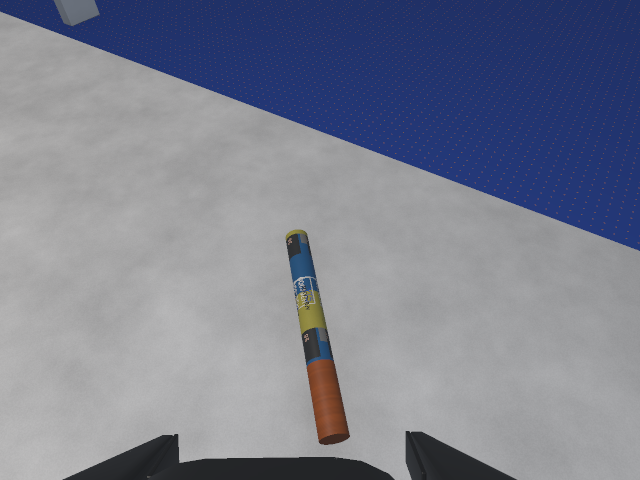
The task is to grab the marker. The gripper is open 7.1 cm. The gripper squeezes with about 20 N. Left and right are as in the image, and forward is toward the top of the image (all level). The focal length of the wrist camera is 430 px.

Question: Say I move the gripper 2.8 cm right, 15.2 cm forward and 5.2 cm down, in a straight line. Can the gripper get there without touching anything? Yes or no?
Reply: Yes

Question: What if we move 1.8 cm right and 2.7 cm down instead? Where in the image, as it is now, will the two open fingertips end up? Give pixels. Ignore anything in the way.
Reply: (247, 471) and (444, 468)

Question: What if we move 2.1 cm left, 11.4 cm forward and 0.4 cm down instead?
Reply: (188, 205) and (332, 202)

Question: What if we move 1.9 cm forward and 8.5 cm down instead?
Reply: (231, 459) and (376, 457)

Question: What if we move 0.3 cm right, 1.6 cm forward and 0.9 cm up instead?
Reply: (190, 388) and (411, 385)
